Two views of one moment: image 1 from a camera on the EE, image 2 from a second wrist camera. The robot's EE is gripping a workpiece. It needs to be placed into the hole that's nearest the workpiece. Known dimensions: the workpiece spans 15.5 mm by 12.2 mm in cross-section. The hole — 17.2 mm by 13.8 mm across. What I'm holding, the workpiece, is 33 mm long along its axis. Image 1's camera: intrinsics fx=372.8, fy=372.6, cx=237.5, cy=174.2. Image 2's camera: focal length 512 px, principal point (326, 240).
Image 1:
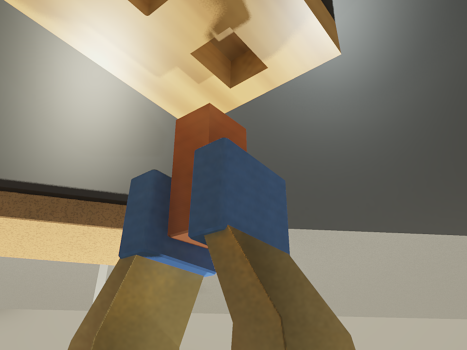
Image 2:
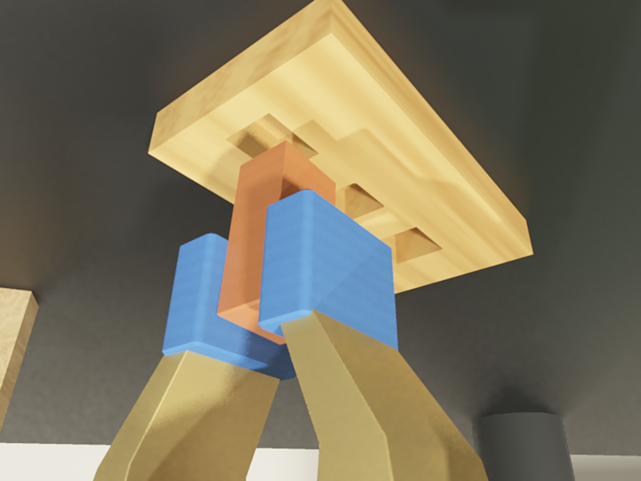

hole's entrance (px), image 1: (230, 60)
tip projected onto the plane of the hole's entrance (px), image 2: (292, 119)
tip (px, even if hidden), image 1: (211, 123)
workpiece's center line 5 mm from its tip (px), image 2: (287, 192)

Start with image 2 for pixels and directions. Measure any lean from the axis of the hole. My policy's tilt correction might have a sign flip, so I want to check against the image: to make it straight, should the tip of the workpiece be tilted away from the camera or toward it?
The tip should be tilted toward the camera.
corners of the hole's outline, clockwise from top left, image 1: (189, 53), (229, 27), (268, 67), (230, 88)
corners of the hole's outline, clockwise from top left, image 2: (225, 139), (269, 112), (319, 153), (276, 175)
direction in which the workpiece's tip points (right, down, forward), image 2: [0.03, -0.84, 0.55]
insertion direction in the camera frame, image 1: [0.01, -0.87, 0.50]
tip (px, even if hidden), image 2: (289, 172)
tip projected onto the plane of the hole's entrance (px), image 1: (213, 84)
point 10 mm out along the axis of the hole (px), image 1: (229, 88)

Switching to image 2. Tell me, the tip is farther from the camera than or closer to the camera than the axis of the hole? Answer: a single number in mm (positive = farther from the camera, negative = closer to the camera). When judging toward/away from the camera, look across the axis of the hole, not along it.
-10

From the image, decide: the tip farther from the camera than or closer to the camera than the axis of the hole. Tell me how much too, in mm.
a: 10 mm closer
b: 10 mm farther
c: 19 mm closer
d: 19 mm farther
a
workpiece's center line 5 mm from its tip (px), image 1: (211, 138)
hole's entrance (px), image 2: (273, 146)
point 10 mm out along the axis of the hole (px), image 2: (270, 181)

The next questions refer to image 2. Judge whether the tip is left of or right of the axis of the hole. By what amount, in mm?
4 mm right

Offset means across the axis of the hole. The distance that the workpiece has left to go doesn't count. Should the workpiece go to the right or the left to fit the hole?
It should go to the left.

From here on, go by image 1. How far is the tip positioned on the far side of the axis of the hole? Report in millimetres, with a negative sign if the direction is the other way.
9

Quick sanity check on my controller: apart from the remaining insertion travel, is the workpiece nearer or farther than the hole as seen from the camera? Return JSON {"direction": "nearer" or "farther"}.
{"direction": "farther"}

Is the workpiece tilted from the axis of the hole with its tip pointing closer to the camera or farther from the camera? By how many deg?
3° closer

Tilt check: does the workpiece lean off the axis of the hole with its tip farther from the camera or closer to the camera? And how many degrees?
3° closer
